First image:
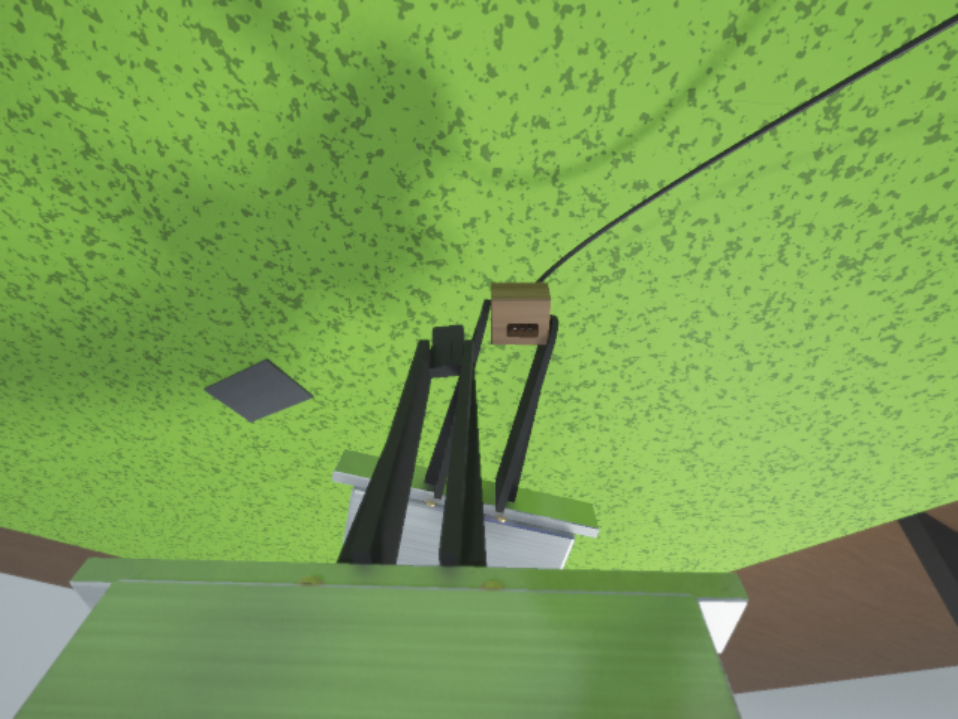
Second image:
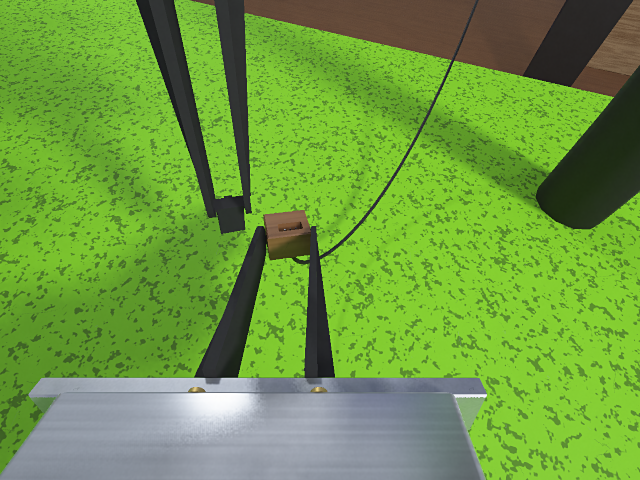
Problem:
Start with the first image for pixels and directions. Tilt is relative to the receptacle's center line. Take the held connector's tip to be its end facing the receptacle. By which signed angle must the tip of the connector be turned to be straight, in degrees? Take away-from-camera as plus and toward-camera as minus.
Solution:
+18°
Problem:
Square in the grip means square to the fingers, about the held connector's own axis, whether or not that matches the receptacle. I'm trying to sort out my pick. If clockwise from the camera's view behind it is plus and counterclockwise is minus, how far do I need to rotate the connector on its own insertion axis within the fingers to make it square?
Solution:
6°
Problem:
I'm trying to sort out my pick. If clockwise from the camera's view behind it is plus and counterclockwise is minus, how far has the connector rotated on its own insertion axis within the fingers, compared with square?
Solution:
-6°
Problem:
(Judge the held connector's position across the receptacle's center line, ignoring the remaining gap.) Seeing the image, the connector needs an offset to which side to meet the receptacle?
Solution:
The right
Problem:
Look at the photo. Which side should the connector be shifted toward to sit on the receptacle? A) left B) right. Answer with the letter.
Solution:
B
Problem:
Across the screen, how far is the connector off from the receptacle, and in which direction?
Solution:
29.1 mm to the left
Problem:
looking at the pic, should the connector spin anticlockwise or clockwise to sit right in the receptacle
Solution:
clockwise
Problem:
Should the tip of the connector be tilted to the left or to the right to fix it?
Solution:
The tip should be tilted to the right.
